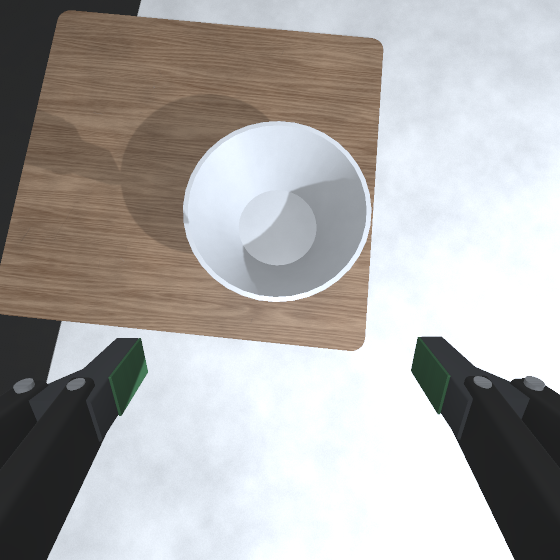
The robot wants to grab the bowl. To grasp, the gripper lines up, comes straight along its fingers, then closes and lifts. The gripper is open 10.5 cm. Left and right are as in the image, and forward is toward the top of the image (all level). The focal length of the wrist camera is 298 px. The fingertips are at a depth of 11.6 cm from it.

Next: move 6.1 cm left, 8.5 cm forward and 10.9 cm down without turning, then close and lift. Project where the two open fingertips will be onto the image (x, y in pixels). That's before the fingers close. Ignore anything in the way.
[135, 229] and [268, 229]

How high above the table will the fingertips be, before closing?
2.7 cm

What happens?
It swings in the fingers, since they grip too far from its center of mass.

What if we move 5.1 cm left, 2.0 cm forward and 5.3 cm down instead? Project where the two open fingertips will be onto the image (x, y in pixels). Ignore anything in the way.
[99, 308] and [282, 307]

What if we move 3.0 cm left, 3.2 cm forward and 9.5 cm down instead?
[165, 294] and [311, 294]

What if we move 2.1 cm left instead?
[91, 356] and [360, 354]

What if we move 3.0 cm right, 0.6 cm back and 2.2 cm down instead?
[231, 362] and [459, 361]

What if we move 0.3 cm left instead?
[137, 355] and [406, 354]

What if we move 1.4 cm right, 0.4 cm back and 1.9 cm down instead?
[194, 359] and [426, 358]

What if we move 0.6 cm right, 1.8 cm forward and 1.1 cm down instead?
[173, 309] and [413, 308]

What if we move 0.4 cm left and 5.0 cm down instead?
[177, 345] and [366, 344]
